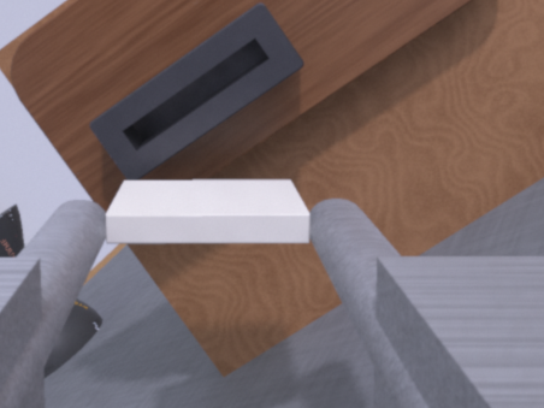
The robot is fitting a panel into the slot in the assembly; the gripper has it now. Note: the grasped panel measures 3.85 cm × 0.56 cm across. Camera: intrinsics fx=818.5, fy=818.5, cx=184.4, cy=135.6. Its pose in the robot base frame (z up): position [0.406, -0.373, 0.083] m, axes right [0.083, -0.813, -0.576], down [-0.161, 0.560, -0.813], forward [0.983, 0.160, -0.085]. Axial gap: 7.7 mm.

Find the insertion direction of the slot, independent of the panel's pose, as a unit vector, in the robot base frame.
[1.00, 0.00, 0.00]

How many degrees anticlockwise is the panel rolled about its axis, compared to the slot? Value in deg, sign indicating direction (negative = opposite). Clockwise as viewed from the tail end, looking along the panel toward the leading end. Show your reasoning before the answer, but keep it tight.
Across its leading end, its midline runs from (124, 192) to (290, 191)
Matched to the slot, that would run from (140, 238) to (275, 144)
So it's rolled about 35° clockwise
=> -35

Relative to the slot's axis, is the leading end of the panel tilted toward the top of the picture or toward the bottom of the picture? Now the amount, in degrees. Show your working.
Leading end at (207, 191)
30 mm back along its center line: (207, 221)
If it were straight, that would be at (198, 226)
The difference has a component of 5.0 px toward the top of the picture
At about 4.94 px/mm, that's 5.0 / 4.94 = 1.0 mm
Its tail end leans asin(1.0 / 30) = 2° that way, so its leading end points toward the bottom of the picture
=> 2° down

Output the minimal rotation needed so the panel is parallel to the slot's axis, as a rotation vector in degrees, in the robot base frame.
[0, 0, -4]

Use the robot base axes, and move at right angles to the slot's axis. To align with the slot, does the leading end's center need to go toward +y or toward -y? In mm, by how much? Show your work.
Move to the right ≈ -3.5 mm, along [0.00, -0.82, -0.58]
Move toward the bottom of the picture ≈ -21.6 mm, along [0.00, 0.58, -0.82]
y: -3.5 × -0.82 + -21.6 × 0.58 = -9.7 mm
=> 9.7 mm -y

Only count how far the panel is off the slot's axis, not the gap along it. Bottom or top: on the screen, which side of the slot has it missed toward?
bottom

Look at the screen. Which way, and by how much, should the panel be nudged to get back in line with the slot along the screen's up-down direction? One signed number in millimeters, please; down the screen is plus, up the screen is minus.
-21.6 mm

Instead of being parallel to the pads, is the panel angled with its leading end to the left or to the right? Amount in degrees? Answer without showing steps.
0°

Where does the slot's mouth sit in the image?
(194, 95)

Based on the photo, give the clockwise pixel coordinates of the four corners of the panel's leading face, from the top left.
(124, 180), (290, 179), (290, 203), (124, 203)

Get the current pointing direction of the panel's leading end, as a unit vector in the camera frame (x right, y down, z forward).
[0.03, -0.13, 0.99]

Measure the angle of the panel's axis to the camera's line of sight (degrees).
11

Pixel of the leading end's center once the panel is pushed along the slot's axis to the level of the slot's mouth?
(209, 184)
